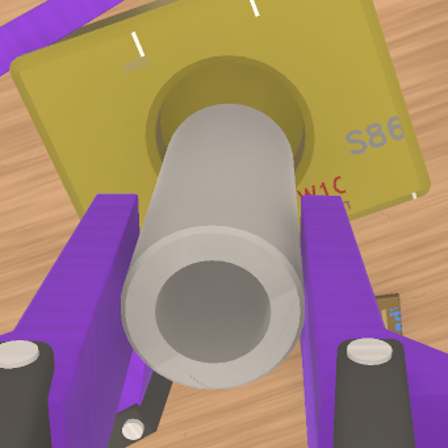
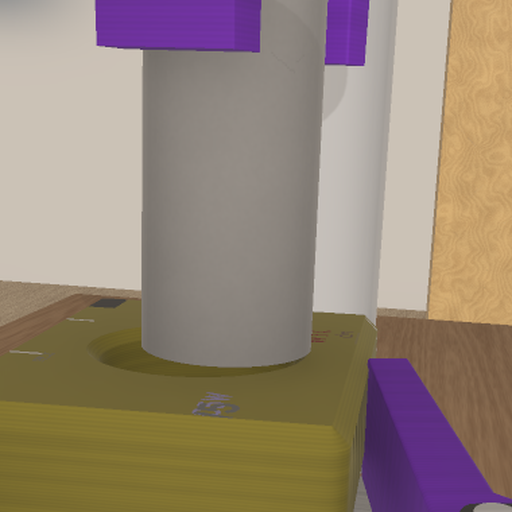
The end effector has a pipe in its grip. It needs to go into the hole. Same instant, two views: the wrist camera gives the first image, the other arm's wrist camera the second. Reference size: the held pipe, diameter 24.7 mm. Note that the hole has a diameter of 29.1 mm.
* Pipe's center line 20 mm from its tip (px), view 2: x=230, y=207

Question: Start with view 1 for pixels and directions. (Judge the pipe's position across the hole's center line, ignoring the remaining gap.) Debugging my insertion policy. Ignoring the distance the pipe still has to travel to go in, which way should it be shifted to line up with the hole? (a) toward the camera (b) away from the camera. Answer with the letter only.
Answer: a

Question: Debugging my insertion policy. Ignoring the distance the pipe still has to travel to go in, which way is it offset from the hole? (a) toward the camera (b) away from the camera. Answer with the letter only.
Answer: b
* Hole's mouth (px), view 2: x=198, y=347
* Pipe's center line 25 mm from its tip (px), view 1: x=224, y=211
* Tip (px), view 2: x=226, y=344
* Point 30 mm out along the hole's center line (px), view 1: x=224, y=190
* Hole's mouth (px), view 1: x=230, y=138
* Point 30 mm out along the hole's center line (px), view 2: x=201, y=142
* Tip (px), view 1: x=230, y=165
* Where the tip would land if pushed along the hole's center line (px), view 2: x=226, y=352
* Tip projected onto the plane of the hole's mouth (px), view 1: x=230, y=163
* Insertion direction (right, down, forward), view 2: [-0.04, 0.97, 0.24]
